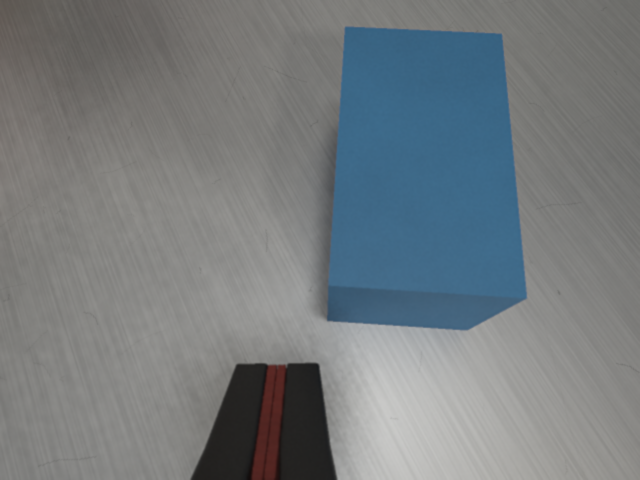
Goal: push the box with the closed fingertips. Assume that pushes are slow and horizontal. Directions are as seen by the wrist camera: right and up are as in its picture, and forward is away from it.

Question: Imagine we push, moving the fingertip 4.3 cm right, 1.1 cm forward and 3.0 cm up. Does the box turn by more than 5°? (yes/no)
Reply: yes

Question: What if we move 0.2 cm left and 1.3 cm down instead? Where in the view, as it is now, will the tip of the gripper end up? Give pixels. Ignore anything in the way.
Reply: (270, 458)
